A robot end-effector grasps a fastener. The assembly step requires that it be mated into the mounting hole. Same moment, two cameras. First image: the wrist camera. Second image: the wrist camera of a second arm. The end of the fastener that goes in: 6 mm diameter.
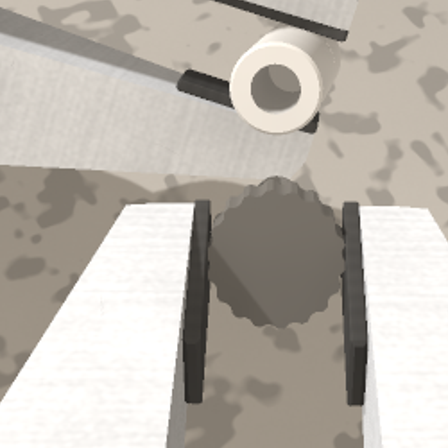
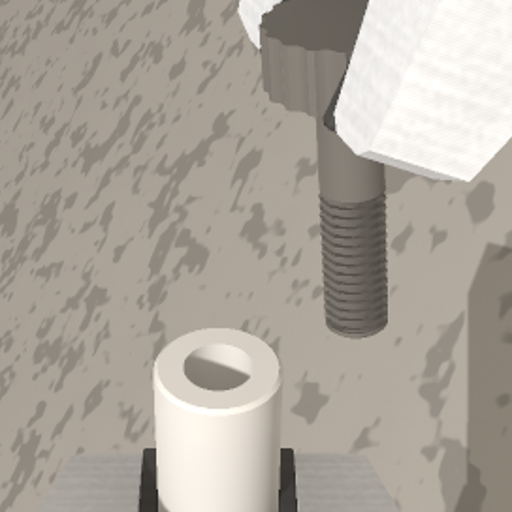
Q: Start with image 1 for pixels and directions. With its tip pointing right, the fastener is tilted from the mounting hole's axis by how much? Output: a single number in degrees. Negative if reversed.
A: -7

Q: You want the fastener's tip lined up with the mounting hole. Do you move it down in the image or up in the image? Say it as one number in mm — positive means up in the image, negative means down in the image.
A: 13.5

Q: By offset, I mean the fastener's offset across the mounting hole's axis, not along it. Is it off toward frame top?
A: No

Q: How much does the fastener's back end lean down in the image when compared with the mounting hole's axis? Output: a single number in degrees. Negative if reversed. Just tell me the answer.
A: -2

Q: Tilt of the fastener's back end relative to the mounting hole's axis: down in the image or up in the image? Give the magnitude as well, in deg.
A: Up, 2°
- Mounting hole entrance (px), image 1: (275, 89)
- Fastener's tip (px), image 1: (276, 198)
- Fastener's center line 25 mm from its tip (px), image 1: (276, 248)
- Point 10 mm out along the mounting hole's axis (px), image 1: (264, 103)
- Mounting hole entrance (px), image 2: (218, 367)
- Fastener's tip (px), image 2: (356, 321)
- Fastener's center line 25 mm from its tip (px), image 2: (348, 73)
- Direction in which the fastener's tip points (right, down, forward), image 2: [0.08, 0.86, 0.50]
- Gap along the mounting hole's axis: 1.7 mm
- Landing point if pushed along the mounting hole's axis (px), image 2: (355, 335)
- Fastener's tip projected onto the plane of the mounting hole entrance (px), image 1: (278, 195)

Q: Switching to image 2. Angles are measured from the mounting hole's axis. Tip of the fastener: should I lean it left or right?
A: Left.
